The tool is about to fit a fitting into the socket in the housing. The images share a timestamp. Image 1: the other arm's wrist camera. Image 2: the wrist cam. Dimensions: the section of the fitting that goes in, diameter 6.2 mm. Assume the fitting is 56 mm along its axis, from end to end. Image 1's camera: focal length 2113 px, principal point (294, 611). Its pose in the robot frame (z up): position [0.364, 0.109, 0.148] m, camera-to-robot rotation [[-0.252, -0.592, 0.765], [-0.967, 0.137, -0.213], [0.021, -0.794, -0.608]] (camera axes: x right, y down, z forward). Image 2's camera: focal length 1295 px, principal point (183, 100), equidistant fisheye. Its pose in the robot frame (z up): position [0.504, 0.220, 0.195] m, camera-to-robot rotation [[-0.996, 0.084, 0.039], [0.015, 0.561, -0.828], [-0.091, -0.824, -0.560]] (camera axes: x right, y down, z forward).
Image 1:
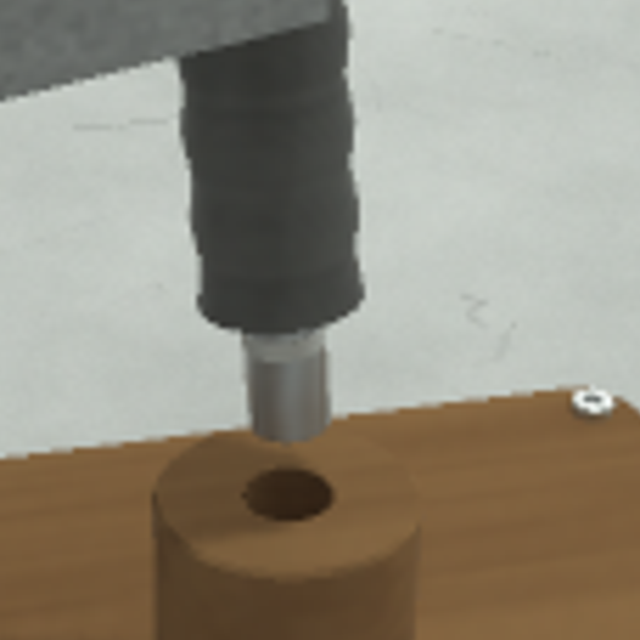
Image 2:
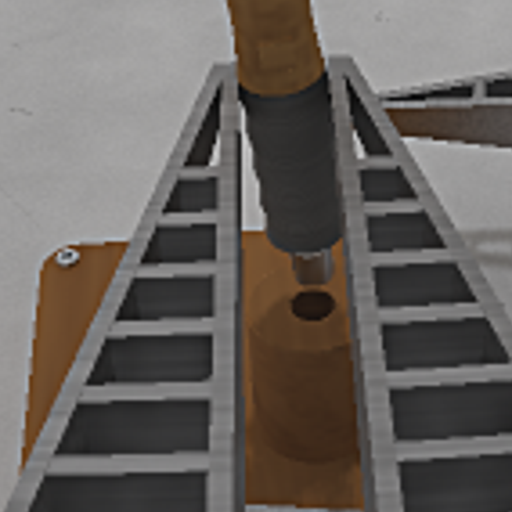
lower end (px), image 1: (290, 424)
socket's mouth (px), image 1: (287, 493)
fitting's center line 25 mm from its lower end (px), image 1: (265, 102)
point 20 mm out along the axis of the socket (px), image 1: (293, 261)
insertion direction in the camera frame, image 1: [-0.02, 0.79, 0.61]
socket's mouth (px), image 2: (312, 304)
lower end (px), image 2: (314, 273)
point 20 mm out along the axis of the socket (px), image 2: (308, 205)
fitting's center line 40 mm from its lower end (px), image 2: (279, 65)
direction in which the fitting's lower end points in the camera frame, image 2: [0.18, 0.77, 0.61]
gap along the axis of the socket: 7 mm
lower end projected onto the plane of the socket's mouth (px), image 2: (315, 304)
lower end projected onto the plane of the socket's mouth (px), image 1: (289, 496)

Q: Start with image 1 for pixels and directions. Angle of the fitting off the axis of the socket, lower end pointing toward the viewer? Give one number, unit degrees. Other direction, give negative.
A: 4

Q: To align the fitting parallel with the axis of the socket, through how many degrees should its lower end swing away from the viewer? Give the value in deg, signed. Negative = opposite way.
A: 4

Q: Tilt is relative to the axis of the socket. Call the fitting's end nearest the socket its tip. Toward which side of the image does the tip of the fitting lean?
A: Right
